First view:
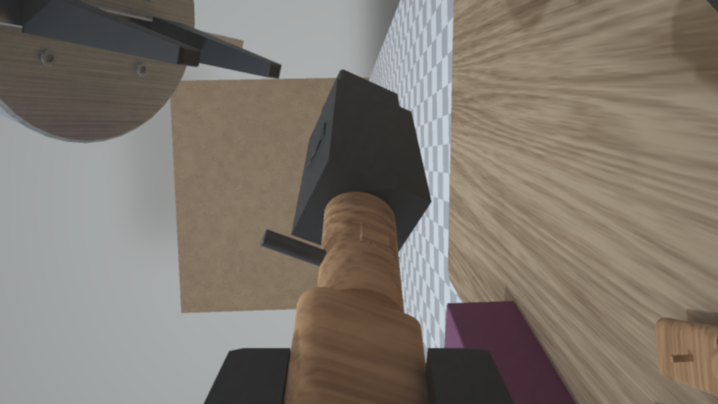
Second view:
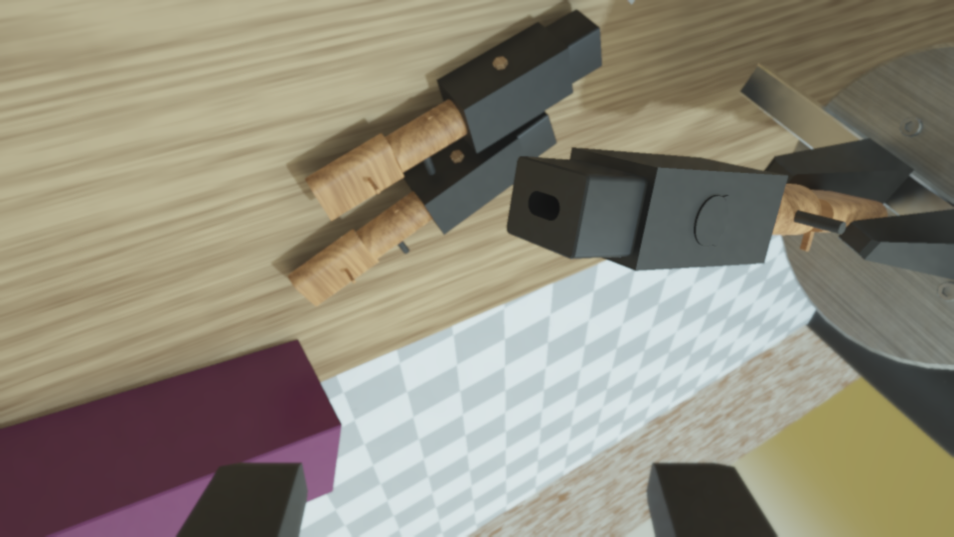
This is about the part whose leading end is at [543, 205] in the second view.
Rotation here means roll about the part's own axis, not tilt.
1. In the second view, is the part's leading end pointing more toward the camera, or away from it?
toward

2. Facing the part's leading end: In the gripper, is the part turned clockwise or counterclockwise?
counterclockwise

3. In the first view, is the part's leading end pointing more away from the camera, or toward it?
away

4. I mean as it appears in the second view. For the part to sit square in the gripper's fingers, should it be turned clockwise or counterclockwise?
clockwise
